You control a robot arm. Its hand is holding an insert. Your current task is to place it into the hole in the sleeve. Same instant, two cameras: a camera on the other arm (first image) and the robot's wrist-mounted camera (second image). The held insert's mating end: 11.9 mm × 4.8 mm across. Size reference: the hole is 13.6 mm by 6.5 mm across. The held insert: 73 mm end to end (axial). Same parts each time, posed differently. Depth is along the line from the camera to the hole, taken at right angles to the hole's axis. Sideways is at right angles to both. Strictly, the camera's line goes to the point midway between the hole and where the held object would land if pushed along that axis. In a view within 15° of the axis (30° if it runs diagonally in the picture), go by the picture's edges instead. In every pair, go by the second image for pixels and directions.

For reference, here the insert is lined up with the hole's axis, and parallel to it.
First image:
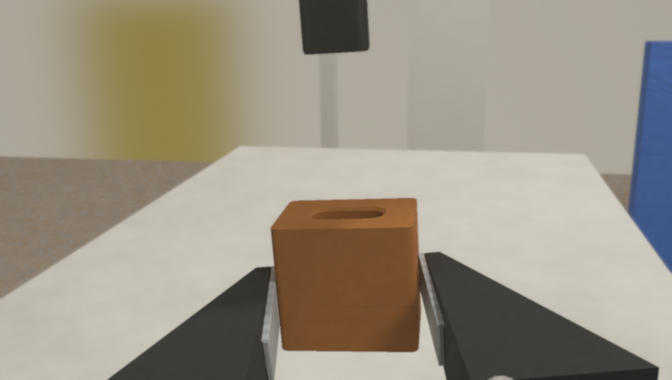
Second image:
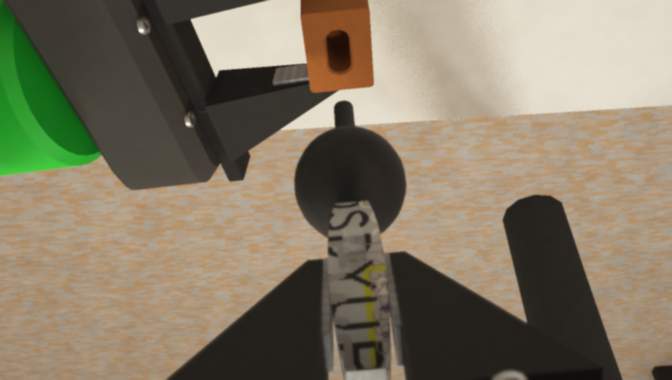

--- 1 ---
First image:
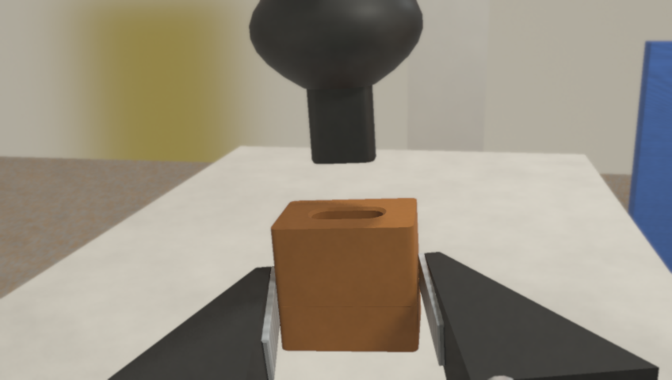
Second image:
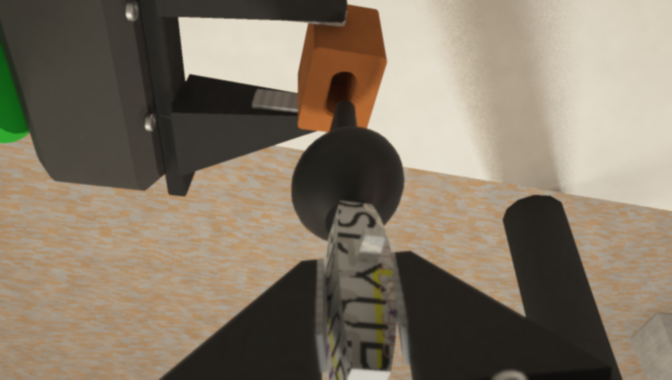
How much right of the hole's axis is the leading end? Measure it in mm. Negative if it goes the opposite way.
-0.3
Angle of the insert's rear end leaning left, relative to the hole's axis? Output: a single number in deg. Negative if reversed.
0
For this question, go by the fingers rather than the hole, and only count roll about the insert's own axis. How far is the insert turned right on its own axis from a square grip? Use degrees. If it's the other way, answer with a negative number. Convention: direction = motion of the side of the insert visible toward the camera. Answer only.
17
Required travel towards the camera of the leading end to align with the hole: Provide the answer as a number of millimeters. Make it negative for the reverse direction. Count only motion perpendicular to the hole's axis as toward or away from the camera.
0.1
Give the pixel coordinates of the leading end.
x=341, y=119

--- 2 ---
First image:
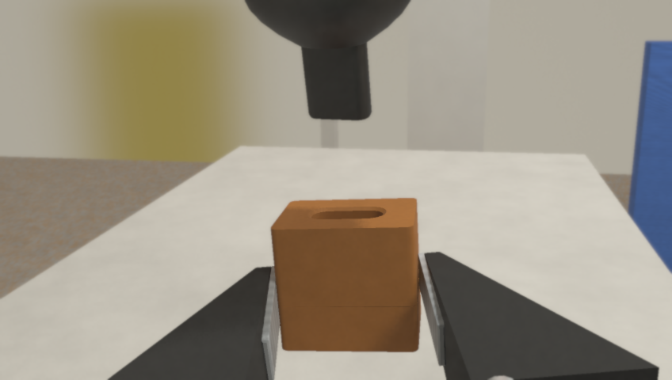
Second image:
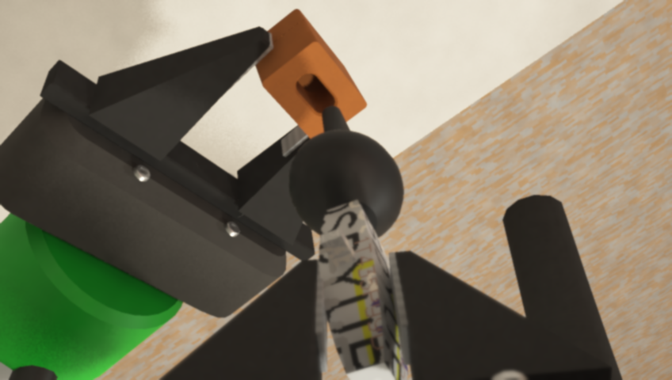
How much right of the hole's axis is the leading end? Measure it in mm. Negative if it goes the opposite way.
1.5
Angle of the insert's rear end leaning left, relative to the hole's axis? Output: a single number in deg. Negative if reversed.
11
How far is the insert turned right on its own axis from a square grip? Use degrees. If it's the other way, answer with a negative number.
-17
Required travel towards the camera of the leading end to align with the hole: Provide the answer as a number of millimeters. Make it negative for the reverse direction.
-0.6
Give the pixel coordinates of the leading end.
x=337, y=123

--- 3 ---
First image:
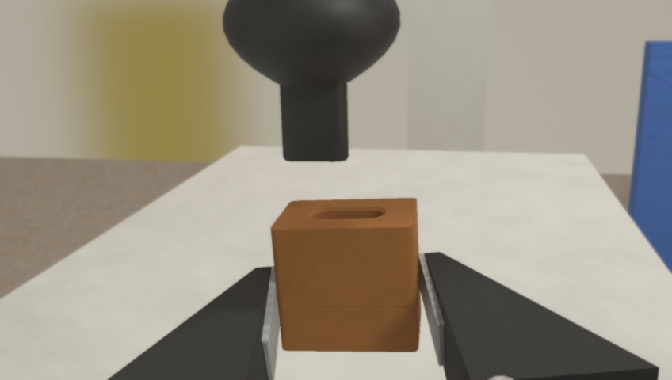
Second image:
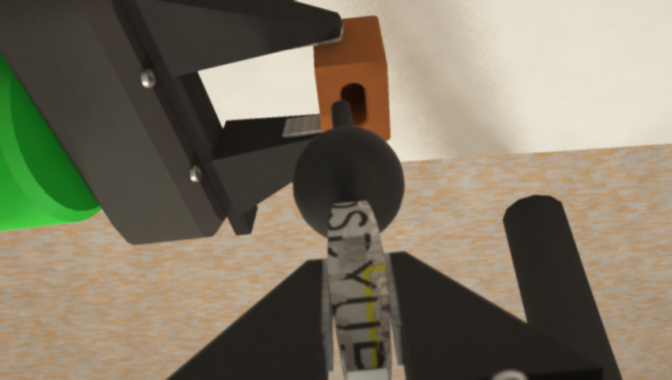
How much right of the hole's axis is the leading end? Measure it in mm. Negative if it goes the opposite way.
-3.4
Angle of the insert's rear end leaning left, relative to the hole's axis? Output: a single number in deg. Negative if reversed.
0
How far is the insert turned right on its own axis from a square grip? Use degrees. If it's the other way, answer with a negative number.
0
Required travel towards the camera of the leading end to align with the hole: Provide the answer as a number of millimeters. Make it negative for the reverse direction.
-4.5
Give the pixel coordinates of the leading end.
x=341, y=118

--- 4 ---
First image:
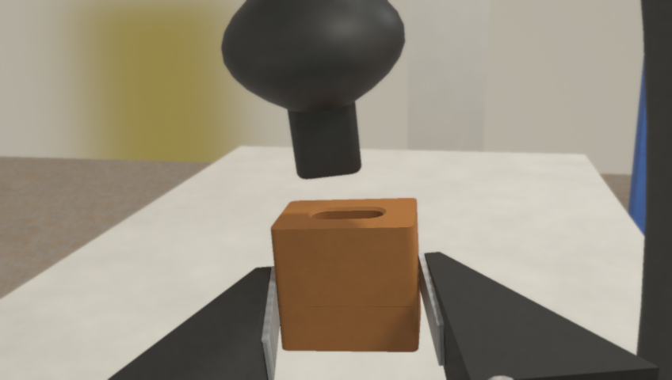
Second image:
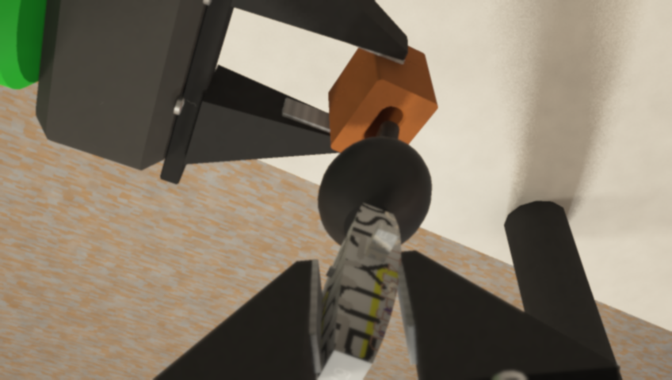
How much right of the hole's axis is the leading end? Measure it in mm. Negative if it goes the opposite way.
-0.2
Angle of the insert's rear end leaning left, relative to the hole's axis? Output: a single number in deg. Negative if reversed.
10
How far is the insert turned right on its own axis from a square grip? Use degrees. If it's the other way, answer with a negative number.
25
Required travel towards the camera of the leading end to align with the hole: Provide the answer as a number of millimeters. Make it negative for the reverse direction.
-3.2
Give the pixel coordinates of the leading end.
x=384, y=139

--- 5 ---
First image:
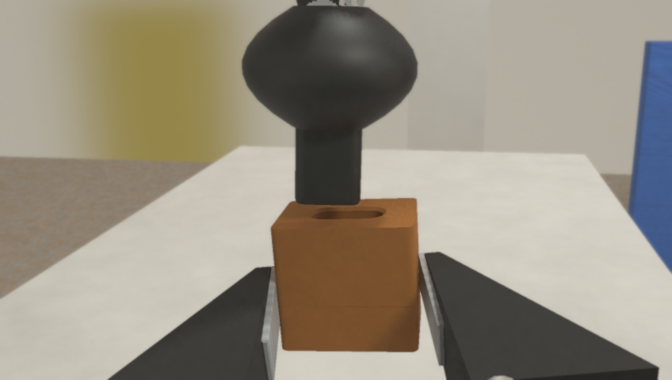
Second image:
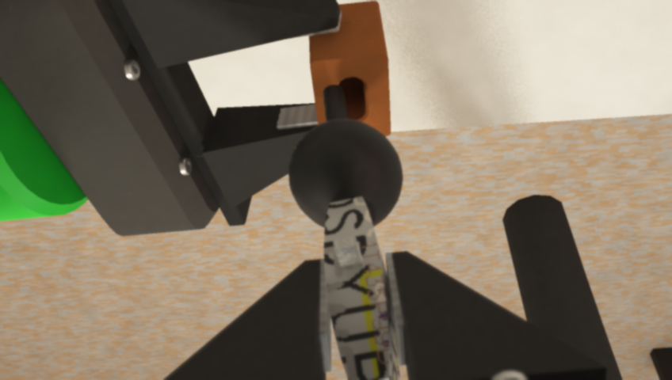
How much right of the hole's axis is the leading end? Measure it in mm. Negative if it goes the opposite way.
-4.0
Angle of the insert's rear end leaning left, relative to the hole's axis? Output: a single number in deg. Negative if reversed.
-2
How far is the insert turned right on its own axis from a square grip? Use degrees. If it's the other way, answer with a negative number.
-7
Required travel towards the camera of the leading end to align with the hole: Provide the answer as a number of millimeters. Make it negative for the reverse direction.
-2.8
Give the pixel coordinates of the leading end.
x=336, y=102
